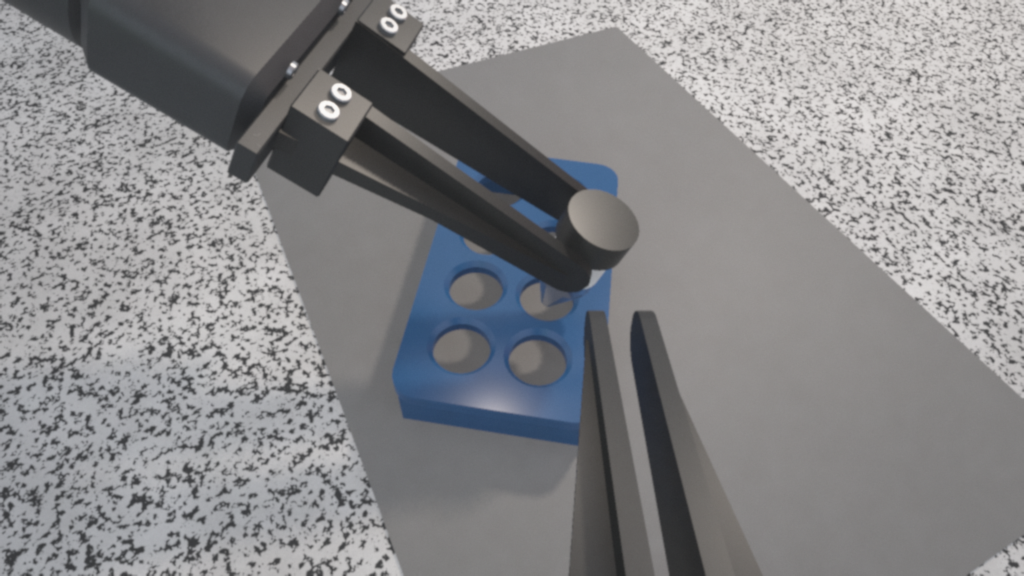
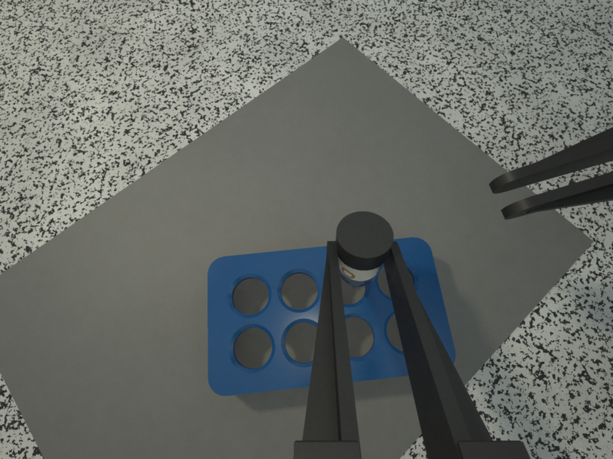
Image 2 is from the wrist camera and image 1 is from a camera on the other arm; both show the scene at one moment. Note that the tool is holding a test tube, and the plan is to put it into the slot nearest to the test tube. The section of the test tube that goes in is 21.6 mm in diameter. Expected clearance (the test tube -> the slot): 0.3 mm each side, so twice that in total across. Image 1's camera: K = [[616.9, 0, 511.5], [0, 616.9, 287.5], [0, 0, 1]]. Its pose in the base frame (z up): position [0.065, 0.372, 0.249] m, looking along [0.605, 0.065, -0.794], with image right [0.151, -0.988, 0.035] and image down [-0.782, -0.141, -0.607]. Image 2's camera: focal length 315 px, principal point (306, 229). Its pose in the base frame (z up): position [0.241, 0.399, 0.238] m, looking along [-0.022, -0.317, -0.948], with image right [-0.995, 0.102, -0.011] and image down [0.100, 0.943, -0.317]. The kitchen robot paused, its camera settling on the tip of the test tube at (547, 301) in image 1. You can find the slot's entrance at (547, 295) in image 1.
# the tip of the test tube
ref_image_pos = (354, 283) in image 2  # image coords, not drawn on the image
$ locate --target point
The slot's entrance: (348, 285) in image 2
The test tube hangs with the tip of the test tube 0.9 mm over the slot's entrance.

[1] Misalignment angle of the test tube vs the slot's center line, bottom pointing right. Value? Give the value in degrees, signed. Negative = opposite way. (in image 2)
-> 1

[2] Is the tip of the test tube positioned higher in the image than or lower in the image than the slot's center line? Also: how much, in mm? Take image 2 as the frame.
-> higher, 0.6 mm

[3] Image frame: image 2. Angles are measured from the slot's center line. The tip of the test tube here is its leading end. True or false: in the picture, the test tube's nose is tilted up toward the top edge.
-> False

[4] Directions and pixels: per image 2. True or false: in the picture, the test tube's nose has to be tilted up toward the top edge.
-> True
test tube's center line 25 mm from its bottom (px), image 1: (571, 265)
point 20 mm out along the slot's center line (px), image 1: (551, 263)
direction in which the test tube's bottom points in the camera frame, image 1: [-0.32, 0.54, 0.78]
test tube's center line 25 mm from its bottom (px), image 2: (358, 263)
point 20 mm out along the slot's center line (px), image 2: (352, 279)
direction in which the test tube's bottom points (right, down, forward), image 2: [0.03, 0.58, 0.82]
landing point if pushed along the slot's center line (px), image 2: (354, 283)
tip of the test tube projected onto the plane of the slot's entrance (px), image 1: (546, 302)

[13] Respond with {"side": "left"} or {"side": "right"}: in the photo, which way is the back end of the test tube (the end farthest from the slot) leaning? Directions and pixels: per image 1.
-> {"side": "right"}

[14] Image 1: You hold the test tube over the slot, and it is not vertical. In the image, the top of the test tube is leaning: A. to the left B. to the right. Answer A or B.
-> B
